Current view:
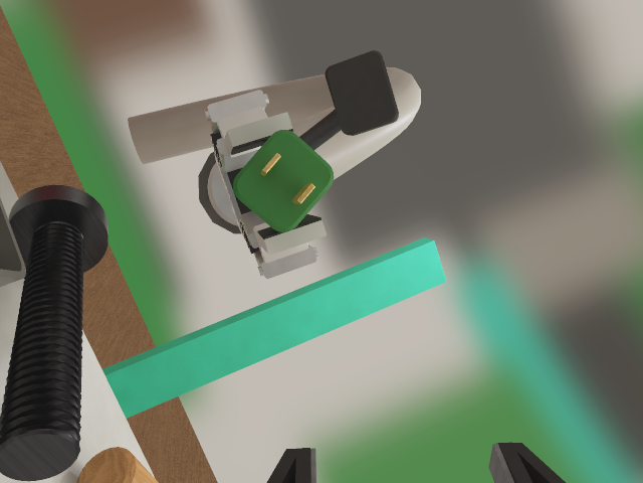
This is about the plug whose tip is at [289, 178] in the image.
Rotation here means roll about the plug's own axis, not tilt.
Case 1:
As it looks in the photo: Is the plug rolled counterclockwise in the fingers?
Yes

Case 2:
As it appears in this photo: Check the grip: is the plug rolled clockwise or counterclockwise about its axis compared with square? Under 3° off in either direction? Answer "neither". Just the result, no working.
Counterclockwise

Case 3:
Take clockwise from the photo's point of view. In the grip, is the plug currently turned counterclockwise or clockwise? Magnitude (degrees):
Counterclockwise, 31°
